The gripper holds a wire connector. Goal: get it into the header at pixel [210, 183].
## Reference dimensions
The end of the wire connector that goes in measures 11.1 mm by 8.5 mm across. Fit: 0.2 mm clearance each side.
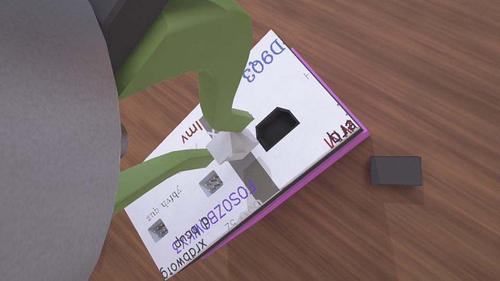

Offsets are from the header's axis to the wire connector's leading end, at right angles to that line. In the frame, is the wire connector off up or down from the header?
up
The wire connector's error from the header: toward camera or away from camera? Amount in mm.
Toward camera, 25.3 mm.
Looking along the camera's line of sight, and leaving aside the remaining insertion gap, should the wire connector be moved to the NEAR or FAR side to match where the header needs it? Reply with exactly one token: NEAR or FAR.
FAR
